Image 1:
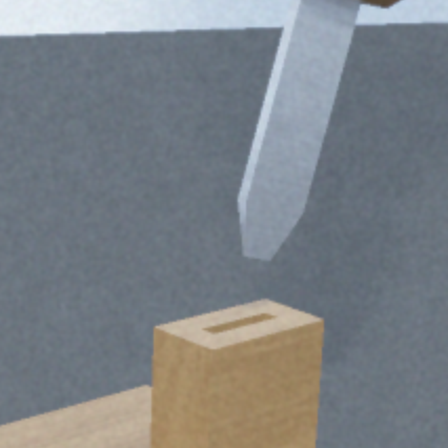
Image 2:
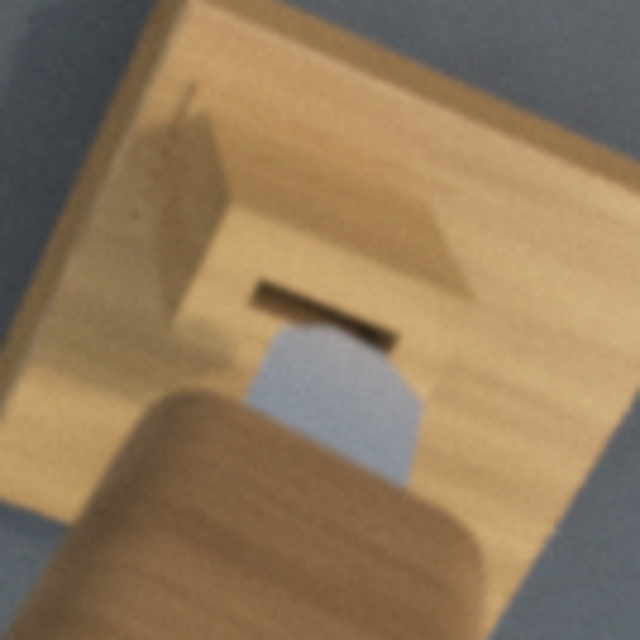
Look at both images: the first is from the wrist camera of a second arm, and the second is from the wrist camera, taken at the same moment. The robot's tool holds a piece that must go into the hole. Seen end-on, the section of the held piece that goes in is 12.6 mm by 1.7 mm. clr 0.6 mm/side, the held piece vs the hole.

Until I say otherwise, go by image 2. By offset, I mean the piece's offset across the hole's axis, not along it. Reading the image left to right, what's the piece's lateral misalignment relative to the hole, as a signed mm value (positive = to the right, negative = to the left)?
+1.9 mm
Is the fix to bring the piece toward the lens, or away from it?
Away from the lens, 2.1 mm.
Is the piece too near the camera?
Yes
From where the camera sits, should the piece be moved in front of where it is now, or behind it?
behind
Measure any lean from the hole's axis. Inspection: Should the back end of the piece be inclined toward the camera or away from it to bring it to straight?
The back end should be inclined 12° away from the camera.
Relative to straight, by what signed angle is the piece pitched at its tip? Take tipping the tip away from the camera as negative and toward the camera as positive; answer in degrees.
-12°
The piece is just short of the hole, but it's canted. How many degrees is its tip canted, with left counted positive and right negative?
-10°
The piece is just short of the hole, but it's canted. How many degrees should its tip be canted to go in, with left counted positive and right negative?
+10°
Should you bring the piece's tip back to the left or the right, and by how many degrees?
The left, 10°
